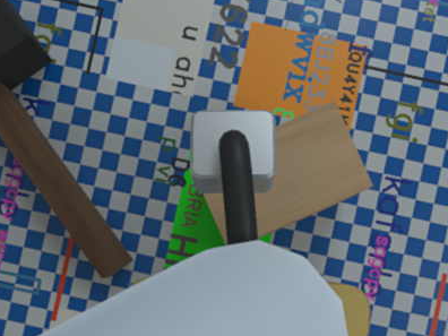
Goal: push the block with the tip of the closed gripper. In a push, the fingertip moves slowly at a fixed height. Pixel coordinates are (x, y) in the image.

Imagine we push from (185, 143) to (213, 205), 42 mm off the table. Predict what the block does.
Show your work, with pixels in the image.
In the image, it goes mostly down.
The center of mass is at (275, 185).
The push's line passes left of the center of mass.
Pushing down, left of the center of mass, turns it counterclockwise.
Answer: It slides, and turns counterclockwise by about 30° (seen from above).
